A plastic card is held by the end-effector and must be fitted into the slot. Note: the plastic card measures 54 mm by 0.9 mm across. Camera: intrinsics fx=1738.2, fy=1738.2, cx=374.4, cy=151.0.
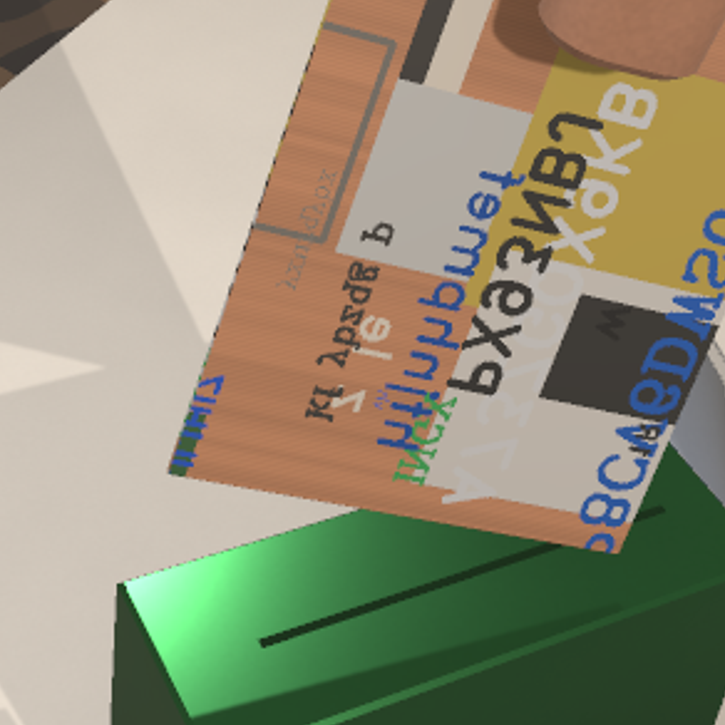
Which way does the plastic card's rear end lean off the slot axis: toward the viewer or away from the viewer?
away

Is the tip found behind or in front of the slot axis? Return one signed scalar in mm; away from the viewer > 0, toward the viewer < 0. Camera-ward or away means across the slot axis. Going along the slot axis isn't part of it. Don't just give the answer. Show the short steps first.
Tip at (401, 514), slot at (473, 572)
Gap along the axis ≈ 11.2 mm
Pushed straight in, it lands at (389, 582)
Its miss has a component of 28.5 px toward the viewer
Scale that way ≈ 6.67 px/mm
Offset = 28.5 / 6.67 = 4.3 mm
Final answer: -4.3

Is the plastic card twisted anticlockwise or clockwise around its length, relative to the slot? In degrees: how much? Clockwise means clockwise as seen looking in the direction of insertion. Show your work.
Across its tip, its midline runs from (179, 475) to (605, 551)
Matched to the slot, that would run from (200, 519) to (573, 510)
So it's rolled about 18° clockwise
Final answer: clockwise, 18°

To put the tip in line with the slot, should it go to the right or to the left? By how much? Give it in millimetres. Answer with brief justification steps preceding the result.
Tip at (401, 514), slot at (473, 572)
Gap along the axis ≈ 11.2 mm
Pushed straight in, it lands at (389, 582)
Its miss has a component of 80.6 px to the left
Scale that way ≈ 8.74 px/mm
Offset = 80.6 / 8.74 = 9.2 mm
Final answer: right, 9.2 mm

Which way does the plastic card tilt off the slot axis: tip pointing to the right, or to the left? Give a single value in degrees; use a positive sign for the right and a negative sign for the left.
-10

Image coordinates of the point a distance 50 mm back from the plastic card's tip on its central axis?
(564, 104)

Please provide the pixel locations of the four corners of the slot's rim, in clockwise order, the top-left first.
(266, 636), (653, 507), (659, 514), (271, 645)

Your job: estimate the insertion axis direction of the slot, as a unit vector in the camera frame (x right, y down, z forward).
[-0.12, 0.81, 0.57]

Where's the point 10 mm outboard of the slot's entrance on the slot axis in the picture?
(487, 512)

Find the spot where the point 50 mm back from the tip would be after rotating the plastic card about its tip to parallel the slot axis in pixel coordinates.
(468, 146)

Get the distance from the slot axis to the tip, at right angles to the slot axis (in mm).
10.2 mm
